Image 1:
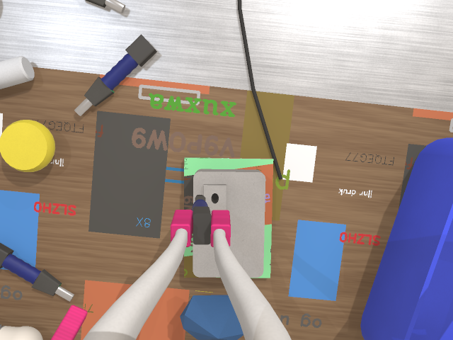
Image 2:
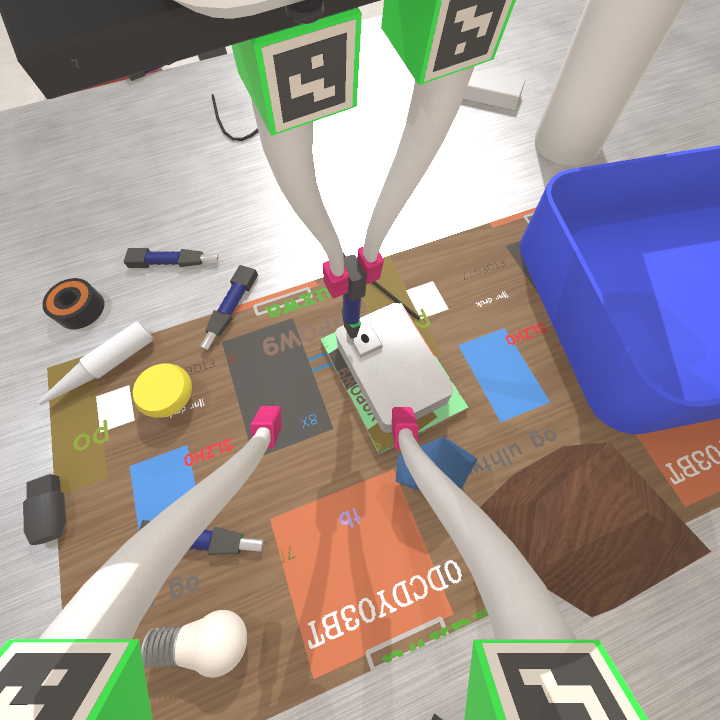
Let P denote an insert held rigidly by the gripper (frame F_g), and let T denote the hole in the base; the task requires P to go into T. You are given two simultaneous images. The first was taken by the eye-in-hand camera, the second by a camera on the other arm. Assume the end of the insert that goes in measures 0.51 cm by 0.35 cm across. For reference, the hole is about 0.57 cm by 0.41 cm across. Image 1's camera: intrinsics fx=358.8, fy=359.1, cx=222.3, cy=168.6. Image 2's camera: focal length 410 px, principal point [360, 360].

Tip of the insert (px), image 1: [199, 199]
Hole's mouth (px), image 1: [215, 198]
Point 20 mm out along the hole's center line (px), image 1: [214, 205]
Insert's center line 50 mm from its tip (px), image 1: [201, 223]
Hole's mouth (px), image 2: [365, 338]
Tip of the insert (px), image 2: [350, 341]
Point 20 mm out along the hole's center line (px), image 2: [364, 318]
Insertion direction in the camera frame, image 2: [0.03, 0.42, 0.91]
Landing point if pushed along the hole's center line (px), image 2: [350, 344]
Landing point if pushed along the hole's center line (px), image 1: [199, 197]

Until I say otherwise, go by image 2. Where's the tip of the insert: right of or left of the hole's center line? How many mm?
Left, 7.8 mm

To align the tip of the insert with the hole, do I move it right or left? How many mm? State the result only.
Right, 7.8 mm

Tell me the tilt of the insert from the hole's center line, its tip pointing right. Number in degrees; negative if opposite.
-4

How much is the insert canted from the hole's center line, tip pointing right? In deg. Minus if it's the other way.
-4

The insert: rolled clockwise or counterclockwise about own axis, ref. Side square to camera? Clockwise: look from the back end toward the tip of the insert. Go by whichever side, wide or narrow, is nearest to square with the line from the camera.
Counterclockwise

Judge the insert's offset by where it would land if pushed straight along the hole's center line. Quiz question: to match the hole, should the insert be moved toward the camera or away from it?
Away from it

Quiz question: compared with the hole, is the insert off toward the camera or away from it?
Toward it

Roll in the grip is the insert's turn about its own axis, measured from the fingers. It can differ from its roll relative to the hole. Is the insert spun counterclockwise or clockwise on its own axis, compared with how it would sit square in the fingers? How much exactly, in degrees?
0°
